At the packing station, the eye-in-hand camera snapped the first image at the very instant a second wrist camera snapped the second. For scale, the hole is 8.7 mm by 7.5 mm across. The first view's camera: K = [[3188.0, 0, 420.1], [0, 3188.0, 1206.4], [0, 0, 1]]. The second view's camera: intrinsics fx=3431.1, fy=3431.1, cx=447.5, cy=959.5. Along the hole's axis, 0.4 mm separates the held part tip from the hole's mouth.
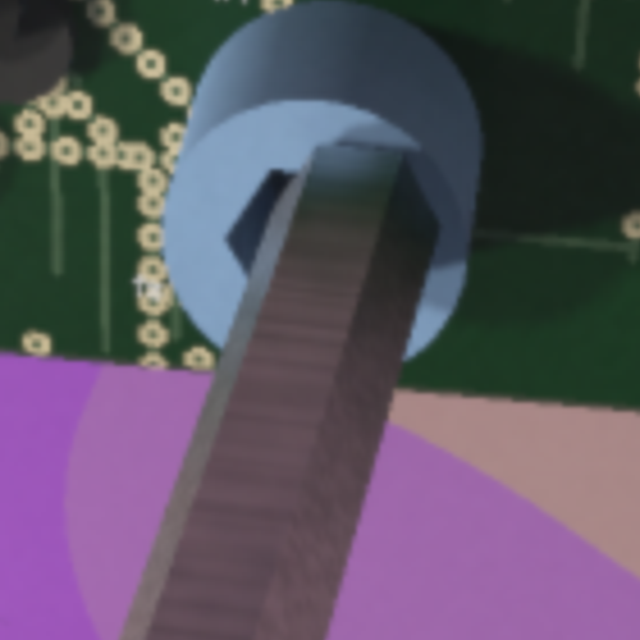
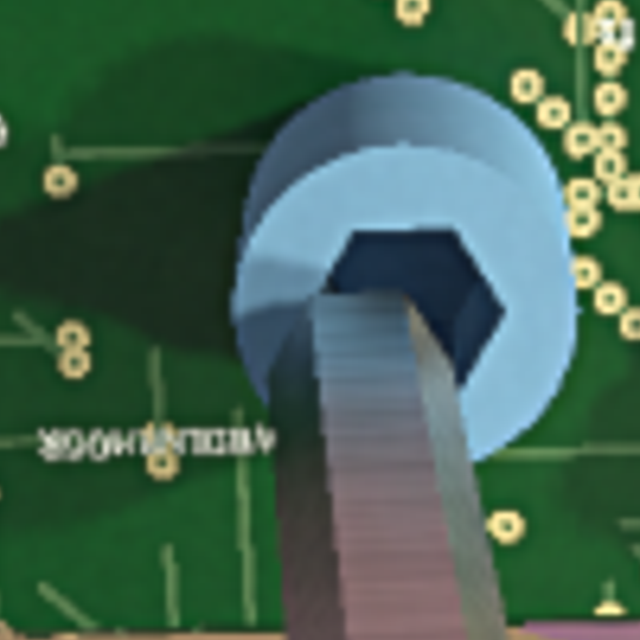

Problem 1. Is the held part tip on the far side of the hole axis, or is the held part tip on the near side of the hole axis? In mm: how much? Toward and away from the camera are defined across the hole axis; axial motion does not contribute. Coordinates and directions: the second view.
Far side, 2.3 mm

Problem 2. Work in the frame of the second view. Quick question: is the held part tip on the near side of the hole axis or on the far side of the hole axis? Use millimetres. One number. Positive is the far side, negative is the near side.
2.3

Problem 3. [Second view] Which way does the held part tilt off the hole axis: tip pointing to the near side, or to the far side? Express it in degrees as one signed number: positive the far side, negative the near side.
0.2

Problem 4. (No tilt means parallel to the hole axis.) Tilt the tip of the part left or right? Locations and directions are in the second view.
Right

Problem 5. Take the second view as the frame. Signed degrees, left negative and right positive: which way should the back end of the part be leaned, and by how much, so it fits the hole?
-3.4°

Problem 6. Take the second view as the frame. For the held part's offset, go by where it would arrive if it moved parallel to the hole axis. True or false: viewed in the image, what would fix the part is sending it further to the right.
True

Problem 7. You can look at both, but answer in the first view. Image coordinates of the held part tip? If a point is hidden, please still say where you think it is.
(359, 212)

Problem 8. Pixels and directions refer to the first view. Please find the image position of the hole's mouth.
(314, 246)

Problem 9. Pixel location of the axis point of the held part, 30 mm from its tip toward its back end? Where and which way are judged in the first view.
(246, 564)

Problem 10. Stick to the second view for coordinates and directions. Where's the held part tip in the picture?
(358, 366)

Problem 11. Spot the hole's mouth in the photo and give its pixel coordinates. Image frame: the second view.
(406, 314)

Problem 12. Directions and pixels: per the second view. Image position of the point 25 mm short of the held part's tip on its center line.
(392, 603)

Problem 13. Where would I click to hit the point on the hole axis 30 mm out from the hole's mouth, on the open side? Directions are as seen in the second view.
(407, 602)

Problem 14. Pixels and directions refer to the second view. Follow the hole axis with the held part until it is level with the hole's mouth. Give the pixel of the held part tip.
(358, 363)

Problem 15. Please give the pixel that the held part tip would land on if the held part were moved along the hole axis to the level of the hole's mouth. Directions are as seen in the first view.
(359, 208)
